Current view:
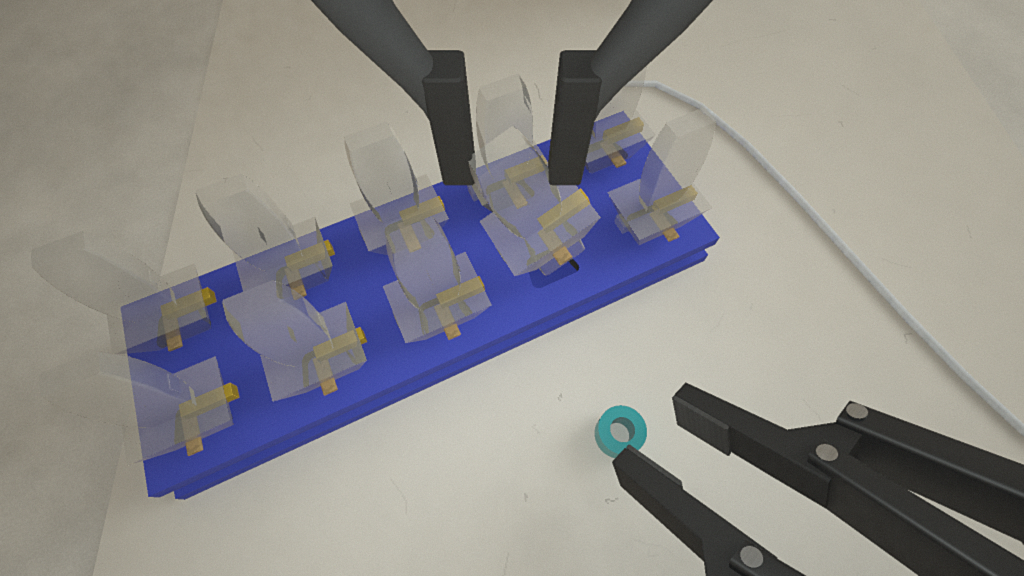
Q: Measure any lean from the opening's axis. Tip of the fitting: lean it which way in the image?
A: Left

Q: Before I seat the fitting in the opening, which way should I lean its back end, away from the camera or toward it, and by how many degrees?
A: Away from the camera, by 10 degrees.

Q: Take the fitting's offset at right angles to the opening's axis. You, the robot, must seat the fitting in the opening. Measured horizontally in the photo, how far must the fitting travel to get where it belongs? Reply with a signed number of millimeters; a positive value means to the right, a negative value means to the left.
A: -2.0 mm

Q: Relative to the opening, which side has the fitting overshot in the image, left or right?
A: Right

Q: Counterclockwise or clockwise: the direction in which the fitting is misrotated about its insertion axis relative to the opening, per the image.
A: counterclockwise
